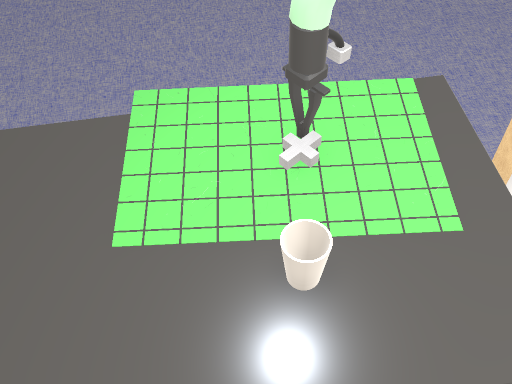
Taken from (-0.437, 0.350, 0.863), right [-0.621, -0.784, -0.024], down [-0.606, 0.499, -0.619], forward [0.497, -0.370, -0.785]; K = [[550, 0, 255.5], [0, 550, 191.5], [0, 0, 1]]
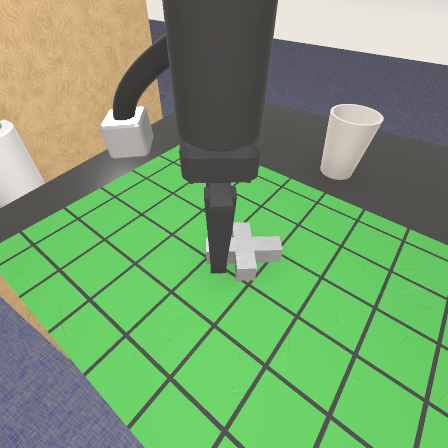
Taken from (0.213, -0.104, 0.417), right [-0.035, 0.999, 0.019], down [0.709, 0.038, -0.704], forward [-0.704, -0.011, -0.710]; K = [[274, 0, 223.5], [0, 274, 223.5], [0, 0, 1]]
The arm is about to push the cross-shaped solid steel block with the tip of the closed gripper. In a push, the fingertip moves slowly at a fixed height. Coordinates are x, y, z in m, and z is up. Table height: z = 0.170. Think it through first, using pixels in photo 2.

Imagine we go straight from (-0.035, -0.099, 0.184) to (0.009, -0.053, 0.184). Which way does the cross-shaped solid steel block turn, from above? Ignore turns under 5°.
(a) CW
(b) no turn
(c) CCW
Center of mass: (243, 250)
Path: (231, 214) to (271, 243)
Looking along the push, its line passes 0.029 m left of the center of mass.
Pushing on the left turns it clockwise.
Answer: a
